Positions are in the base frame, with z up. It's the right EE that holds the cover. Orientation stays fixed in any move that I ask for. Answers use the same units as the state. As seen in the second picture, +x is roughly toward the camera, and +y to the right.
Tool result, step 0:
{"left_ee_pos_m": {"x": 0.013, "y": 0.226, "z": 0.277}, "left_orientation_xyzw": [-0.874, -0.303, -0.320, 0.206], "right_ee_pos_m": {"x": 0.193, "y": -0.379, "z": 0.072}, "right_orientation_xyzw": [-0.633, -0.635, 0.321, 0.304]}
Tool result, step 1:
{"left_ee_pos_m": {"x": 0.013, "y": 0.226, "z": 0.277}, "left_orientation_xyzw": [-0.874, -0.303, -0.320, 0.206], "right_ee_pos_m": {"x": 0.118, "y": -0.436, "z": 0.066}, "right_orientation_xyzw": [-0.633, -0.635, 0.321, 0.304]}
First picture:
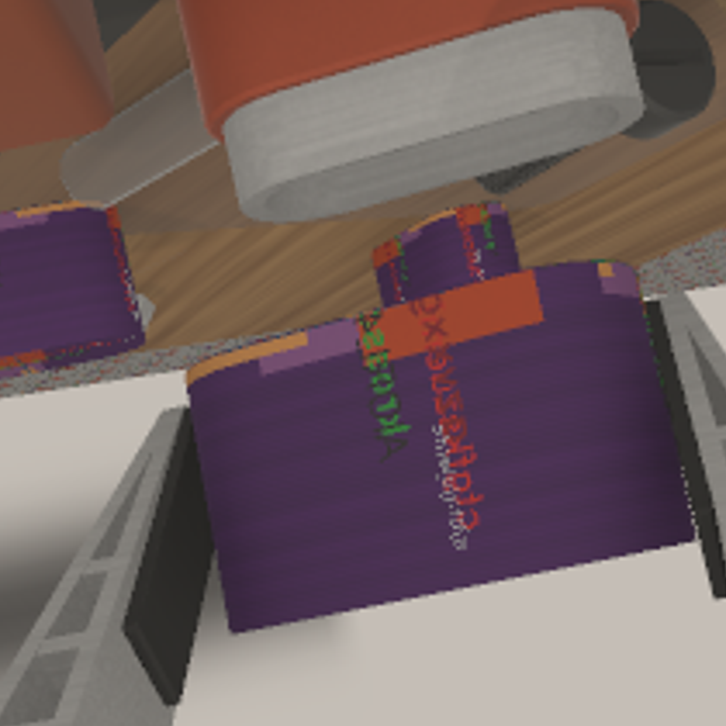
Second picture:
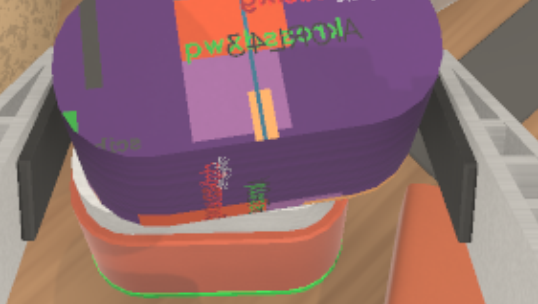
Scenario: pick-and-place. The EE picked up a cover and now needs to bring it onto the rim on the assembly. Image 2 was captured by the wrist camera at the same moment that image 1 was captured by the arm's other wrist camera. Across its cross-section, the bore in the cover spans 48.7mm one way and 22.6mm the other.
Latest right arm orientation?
[-0.633, -0.635, 0.321, 0.304]

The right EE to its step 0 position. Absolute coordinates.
{"x": 0.193, "y": -0.379, "z": 0.072}

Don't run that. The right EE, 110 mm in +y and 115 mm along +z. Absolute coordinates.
{"x": 0.118, "y": -0.326, "z": 0.181}
